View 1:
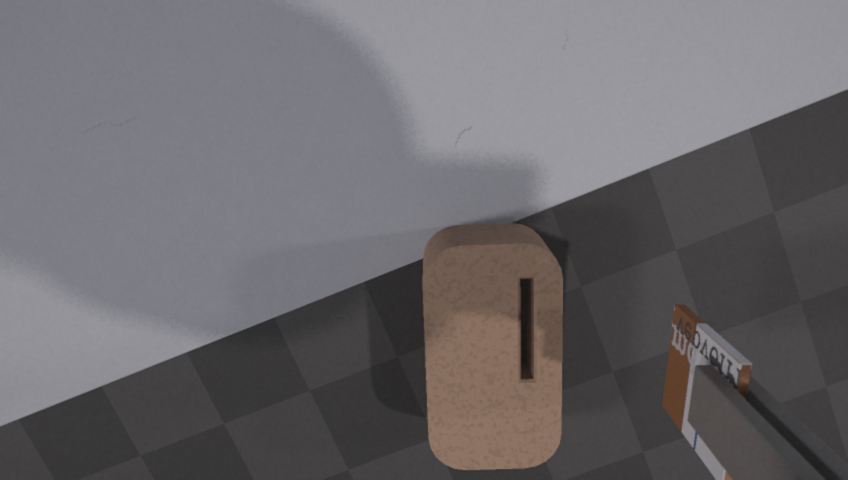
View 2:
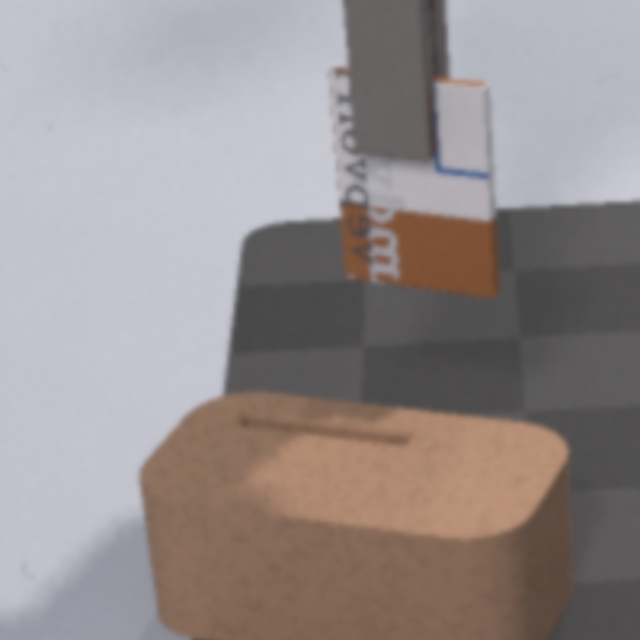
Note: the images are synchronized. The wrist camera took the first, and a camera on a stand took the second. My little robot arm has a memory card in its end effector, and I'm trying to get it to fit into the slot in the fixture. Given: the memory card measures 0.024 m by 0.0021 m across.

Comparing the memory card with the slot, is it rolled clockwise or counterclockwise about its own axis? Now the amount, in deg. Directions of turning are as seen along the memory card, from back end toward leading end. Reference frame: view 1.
clockwise, 4.1°

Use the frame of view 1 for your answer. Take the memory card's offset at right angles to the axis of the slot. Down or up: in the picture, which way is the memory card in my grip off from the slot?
down

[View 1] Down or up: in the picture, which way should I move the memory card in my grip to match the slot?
up

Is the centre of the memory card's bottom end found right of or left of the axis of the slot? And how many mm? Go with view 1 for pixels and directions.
right, 31.2 mm

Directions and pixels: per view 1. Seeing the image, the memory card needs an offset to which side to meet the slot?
The left
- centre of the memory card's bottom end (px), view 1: (672, 355)
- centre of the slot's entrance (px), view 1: (527, 330)
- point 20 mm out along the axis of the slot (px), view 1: (541, 366)
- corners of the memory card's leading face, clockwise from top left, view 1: (674, 303), (684, 304), (671, 405), (661, 404)
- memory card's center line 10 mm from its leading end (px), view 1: (689, 374)
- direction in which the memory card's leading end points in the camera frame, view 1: [0.01, -0.23, 0.97]
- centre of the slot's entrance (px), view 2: (324, 428)
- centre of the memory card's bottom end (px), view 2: (422, 285)
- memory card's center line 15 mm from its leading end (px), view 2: (415, 190)
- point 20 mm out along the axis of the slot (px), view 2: (312, 298)
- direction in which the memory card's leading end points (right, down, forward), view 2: [0.06, 0.82, 0.57]
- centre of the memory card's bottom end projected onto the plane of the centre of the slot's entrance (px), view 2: (425, 334)
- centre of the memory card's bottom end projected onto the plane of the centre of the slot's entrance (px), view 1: (660, 341)
